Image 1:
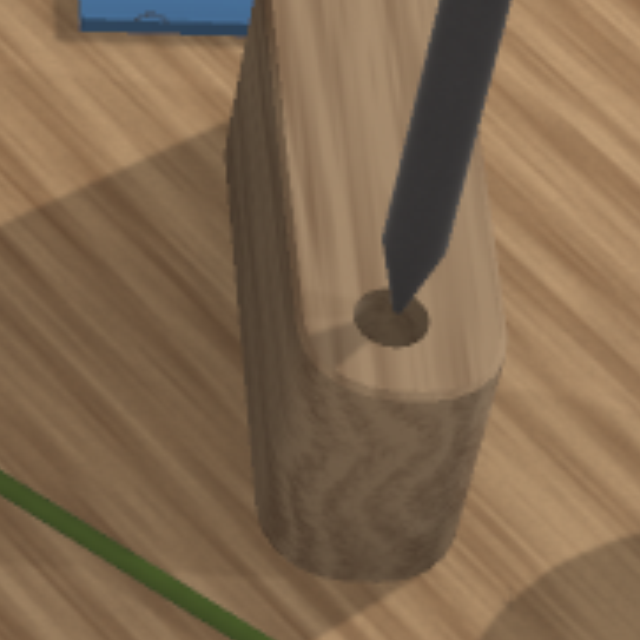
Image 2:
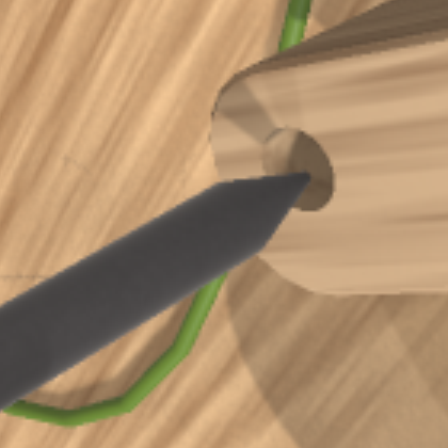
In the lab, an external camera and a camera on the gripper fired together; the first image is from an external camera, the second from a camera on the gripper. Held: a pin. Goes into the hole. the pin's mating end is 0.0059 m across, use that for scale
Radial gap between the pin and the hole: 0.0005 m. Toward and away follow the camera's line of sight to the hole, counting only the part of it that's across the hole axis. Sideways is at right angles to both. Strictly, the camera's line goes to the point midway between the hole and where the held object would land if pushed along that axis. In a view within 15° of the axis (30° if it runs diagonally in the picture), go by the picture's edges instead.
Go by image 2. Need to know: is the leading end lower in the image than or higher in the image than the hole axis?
lower
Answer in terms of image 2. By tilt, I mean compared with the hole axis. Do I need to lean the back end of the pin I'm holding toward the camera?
No.
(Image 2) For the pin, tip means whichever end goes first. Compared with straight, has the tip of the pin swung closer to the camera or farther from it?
farther
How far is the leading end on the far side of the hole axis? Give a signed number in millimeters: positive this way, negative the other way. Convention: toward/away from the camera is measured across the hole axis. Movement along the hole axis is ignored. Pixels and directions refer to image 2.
-1
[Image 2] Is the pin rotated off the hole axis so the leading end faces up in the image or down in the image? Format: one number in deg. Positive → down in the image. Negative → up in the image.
-1
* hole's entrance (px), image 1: [391, 318]
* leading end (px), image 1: [397, 310]
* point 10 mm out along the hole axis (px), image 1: [409, 244]
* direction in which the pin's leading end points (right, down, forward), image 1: [-0.11, 0.65, 0.75]
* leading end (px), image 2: [306, 177]
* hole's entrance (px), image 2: [297, 169]
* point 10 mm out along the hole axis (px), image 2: [212, 214]
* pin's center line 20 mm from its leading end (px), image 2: [138, 275]
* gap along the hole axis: 0 mm
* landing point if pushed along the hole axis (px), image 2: [307, 176]
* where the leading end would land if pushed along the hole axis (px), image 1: [397, 311]
